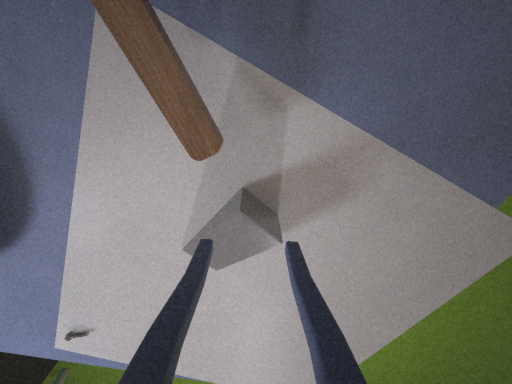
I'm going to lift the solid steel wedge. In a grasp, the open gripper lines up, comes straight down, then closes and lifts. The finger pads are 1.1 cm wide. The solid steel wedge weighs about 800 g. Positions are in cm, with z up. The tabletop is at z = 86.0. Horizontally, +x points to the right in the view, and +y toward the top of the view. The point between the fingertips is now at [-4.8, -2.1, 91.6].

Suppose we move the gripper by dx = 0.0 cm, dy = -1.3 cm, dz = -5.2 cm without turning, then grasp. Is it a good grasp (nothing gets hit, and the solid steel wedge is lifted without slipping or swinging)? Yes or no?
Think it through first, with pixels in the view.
Open fingertips: [224, 219] and [277, 221]
Their height above the table: 0.4 cm
Way in: a finger hits the solid steel wedge at [282, 243].
Answer: No

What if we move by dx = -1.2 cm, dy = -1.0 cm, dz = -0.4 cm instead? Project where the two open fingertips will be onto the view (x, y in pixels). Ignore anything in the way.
[199, 251] and [268, 253]

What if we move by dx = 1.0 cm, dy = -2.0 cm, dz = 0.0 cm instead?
[228, 266] and [296, 267]
